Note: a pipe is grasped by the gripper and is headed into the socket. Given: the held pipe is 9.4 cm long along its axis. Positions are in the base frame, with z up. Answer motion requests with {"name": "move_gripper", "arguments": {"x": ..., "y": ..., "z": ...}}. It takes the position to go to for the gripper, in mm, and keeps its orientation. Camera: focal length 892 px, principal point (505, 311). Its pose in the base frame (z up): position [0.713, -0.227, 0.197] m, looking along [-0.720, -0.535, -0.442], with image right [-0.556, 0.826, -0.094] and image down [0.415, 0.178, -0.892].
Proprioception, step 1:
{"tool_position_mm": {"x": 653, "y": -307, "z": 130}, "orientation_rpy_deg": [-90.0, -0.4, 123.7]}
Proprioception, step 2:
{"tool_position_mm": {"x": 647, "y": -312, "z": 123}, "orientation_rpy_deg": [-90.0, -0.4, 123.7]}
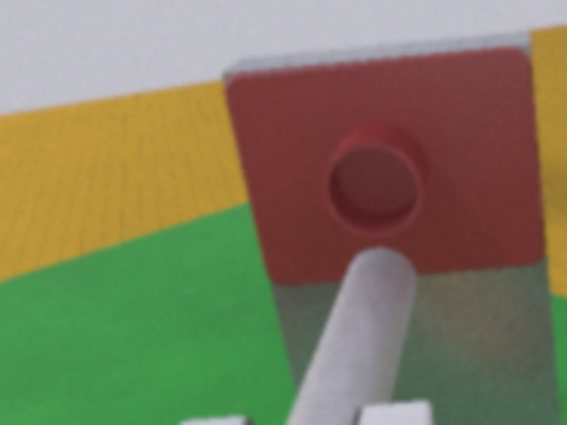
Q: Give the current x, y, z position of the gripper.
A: {"x": 647, "y": -312, "z": 123}
